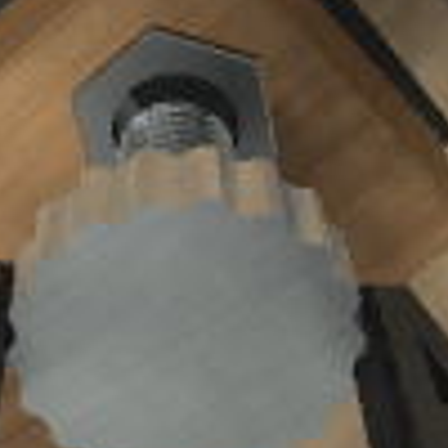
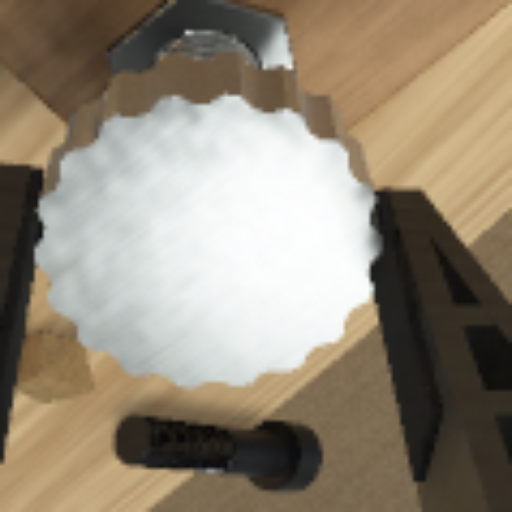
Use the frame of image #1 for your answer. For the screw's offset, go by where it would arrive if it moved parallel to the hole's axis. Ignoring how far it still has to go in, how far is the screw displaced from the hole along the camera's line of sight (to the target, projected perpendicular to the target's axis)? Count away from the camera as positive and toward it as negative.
+2 mm
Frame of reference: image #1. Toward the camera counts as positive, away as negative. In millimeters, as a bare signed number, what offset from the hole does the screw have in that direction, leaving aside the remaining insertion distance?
-2
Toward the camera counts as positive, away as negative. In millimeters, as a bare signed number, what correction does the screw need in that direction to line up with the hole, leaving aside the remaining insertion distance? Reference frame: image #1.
2
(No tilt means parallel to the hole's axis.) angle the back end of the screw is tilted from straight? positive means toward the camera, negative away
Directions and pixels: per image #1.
-3°
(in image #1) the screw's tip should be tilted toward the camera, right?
no
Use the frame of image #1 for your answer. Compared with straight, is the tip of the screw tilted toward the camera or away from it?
The tip is tilted 3° toward the camera.
